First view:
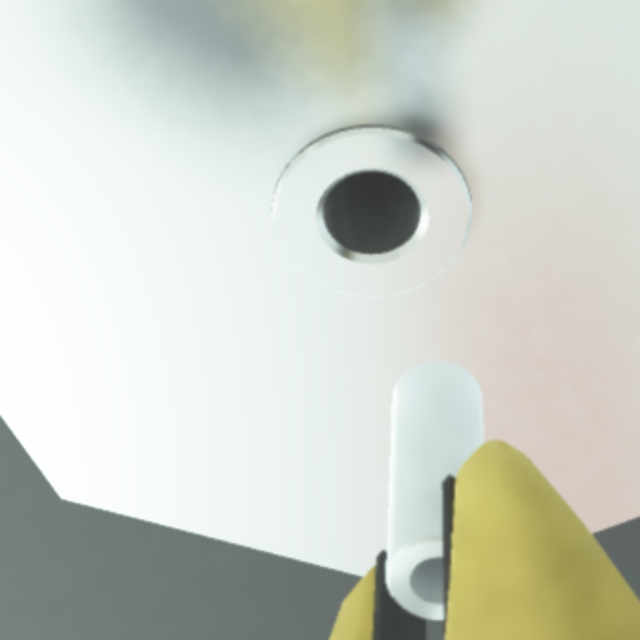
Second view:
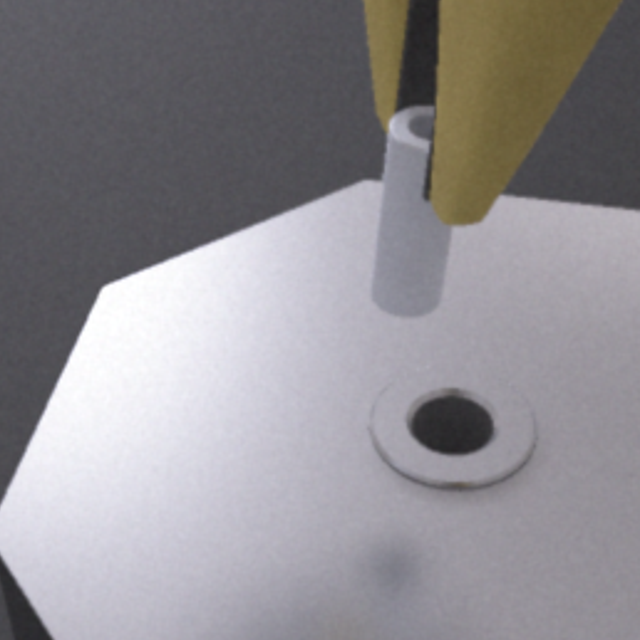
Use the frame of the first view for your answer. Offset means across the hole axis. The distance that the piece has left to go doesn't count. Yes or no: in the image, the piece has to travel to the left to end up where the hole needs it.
Yes
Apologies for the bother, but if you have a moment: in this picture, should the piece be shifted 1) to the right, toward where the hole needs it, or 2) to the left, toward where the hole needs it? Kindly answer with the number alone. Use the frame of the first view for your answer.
2
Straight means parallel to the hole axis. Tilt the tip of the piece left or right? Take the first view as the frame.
Left
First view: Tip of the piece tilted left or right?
Right
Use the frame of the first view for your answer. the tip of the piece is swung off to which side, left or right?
right
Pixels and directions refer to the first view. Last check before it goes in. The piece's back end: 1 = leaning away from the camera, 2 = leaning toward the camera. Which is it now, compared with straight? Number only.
2
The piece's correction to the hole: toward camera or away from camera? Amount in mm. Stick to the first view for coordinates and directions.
Toward camera, 3.9 mm.
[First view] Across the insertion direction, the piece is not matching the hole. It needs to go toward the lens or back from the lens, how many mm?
Toward the lens, 3.9 mm.
